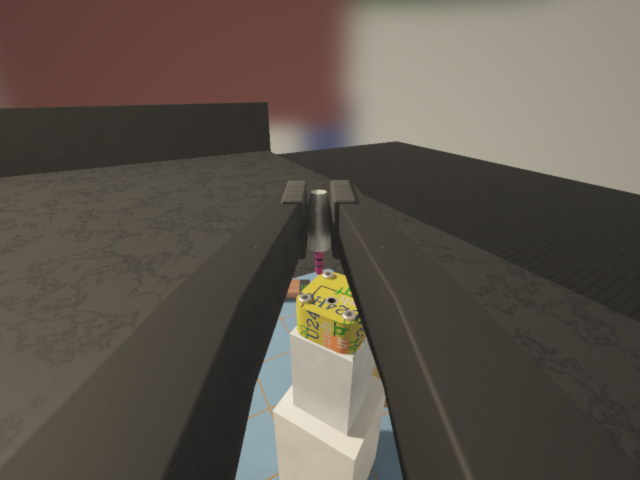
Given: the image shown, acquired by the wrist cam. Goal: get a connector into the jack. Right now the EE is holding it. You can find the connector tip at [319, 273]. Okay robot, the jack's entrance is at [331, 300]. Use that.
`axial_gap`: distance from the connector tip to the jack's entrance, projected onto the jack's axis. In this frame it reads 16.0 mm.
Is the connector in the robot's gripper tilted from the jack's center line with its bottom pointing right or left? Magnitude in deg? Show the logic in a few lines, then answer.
Bottom at [319, 273]
30 mm back along its center line: [319, 213]
If it were straight, that would be at [320, 214]
The difference has a component of 1.1 px left
At about 2.34 px/mm, that's 1.1 / 2.34 = 0.5 mm
Its upper end leans asin(0.5 / 30) = 1° that way, so its bottom points right
Answer: 1 degree right
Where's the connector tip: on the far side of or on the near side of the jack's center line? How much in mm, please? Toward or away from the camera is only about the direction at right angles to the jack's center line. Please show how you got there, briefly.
Bottom at [319, 273], jack at [331, 300]
Gap along the axis ≈ 16.0 mm
Pushed straight in, it lands at [319, 300]
Its miss has a component of 0.4 px to the near side
Scale that way ≈ 1.29 px/mm
Offset = 0.4 / 1.29 = 0.3 mm
Answer: 0.3 mm to the near side
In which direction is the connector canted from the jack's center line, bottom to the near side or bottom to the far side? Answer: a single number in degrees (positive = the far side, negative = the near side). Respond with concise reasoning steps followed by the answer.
If it were straight, the connector would be seen about 56° from end-on
It's seen about 58° from end-on
Its upper end leans 58 - 56 = 2° to the far side, so its bottom points to the near side
Answer: -2
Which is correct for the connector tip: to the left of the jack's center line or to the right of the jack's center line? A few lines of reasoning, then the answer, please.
Bottom at [319, 273], jack at [331, 300]
Gap along the axis ≈ 16.0 mm
Pushed straight in, it lands at [319, 300]
Its miss has a component of 12.6 px left
Scale that way ≈ 2.02 px/mm
Offset = 12.6 / 2.02 = 6.2 mm
Answer: left
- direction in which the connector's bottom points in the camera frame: [0.00, 0.90, 0.43]
